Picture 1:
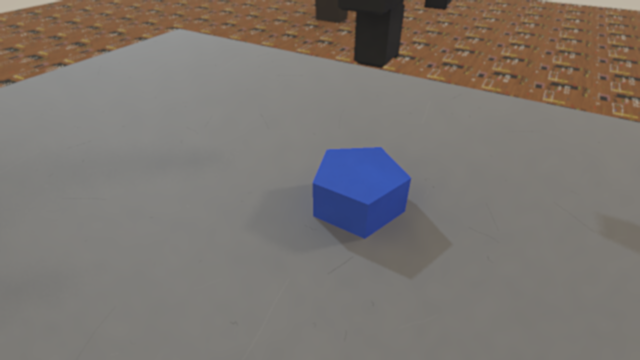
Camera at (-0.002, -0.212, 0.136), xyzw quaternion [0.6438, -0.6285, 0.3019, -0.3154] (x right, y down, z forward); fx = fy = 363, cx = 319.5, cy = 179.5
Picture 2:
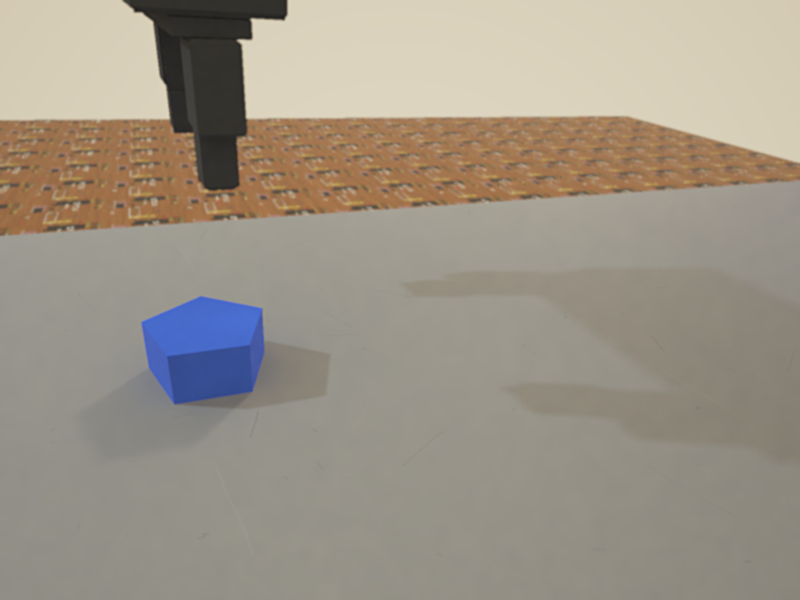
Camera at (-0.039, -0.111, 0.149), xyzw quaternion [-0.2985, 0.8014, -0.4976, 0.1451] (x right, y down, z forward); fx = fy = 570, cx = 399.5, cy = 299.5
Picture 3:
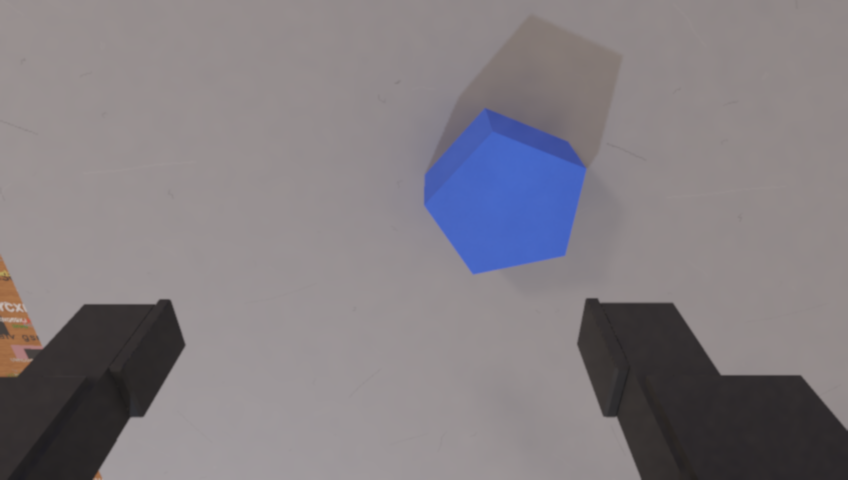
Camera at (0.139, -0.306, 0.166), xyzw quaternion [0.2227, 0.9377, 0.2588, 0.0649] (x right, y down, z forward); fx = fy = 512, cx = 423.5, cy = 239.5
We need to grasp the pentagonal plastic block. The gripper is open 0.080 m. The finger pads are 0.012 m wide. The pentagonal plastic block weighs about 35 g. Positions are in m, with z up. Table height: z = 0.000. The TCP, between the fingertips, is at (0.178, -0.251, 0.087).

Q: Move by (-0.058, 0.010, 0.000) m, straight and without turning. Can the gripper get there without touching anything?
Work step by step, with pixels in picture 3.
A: Path of the gripper's tip: (379, 321) to (682, 250)
Height above the table: 0.087 m to 0.087 m
Nothing is in the way.
Answer: Yes

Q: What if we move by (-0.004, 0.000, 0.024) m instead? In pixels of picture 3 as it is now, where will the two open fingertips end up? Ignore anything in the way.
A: (135, 413) and (645, 412)

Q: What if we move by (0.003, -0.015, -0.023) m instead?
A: (170, 213) and (522, 211)
